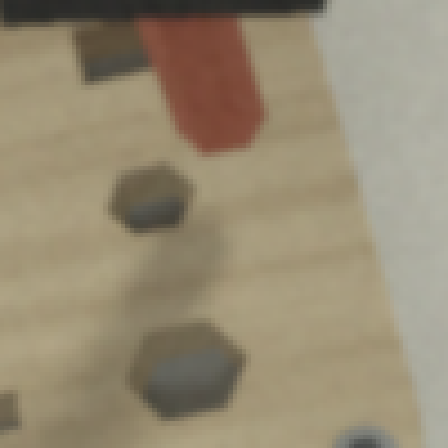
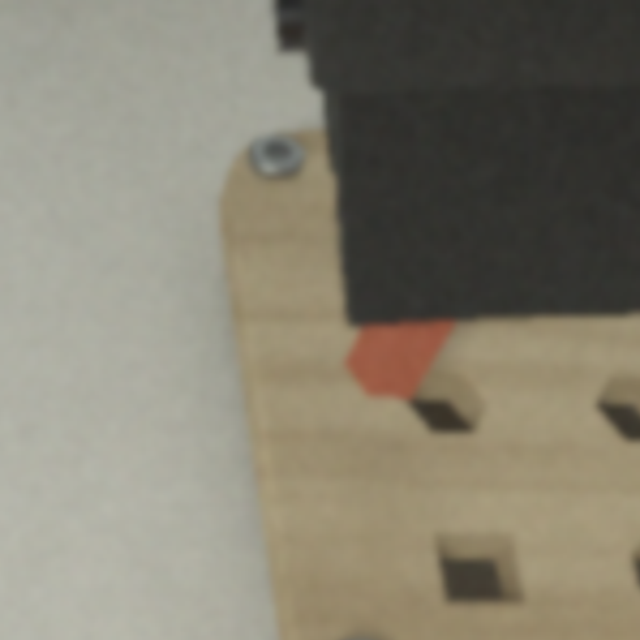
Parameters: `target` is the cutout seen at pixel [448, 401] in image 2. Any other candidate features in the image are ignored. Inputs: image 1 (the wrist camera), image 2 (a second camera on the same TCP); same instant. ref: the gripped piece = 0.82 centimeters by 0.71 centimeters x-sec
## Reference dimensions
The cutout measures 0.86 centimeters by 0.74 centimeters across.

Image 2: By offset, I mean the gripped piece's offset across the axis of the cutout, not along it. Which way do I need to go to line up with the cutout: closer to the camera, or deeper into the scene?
Deeper into the scene.

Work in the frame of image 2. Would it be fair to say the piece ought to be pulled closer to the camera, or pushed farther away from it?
pushed

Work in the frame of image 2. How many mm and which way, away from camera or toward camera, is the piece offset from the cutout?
4.7 mm toward the camera.

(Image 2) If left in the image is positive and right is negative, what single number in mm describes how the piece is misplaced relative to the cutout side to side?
+6.8 mm

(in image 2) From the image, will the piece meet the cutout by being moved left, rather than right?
No
